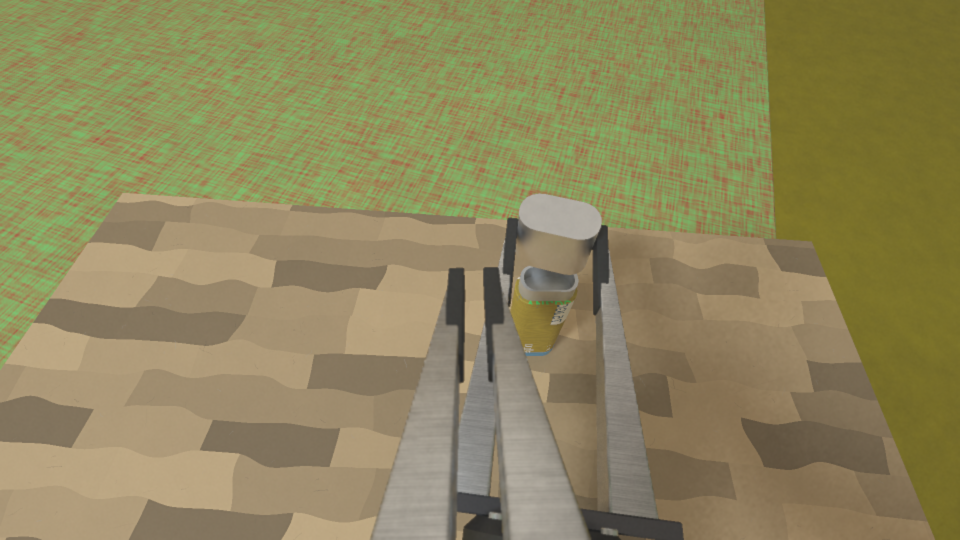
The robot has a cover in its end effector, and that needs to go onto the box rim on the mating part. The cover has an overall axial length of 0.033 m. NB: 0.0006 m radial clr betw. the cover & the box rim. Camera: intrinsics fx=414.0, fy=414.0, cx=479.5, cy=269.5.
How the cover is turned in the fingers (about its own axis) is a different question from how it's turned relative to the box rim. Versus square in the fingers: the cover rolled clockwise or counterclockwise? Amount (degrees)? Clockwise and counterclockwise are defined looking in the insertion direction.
9.8 degrees clockwise

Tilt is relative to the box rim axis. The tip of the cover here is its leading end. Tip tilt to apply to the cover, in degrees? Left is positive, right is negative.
+1.8°

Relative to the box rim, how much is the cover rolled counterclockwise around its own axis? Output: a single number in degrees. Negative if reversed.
-16.5

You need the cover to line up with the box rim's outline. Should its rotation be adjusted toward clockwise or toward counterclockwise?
It should be adjusted toward counterclockwise.
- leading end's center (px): (551, 253)
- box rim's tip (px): (549, 278)
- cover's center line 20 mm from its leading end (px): (556, 231)
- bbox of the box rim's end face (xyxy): [520, 265, 578, 291]
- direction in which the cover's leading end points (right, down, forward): [0.03, 0.49, 0.87]
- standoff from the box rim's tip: 2.63 cm
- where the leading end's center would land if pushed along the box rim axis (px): (543, 278)
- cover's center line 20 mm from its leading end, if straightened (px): (557, 230)
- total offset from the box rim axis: 0.33 cm
